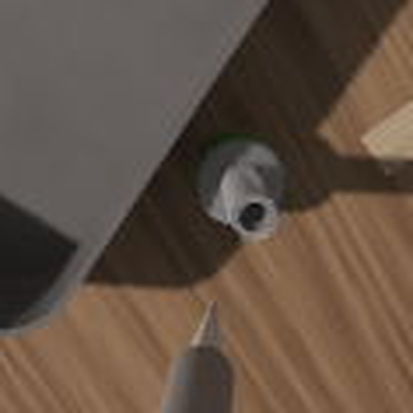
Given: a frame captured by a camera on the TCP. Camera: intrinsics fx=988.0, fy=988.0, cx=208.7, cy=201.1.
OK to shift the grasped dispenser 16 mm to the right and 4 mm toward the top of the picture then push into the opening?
Not yet. Tilt the grasped dispenser's back end 6 deg to the right and 3 deg toward the bottom of the picture, pivoting on its tip. Then make that move, and slide it straight in.
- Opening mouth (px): (254, 217)
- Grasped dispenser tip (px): (214, 304)
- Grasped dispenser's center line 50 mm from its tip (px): (201, 378)
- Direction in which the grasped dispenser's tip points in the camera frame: [0.05, -0.17, 0.98]
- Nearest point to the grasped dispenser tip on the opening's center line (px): (281, 285)
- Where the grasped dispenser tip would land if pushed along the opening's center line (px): (201, 232)
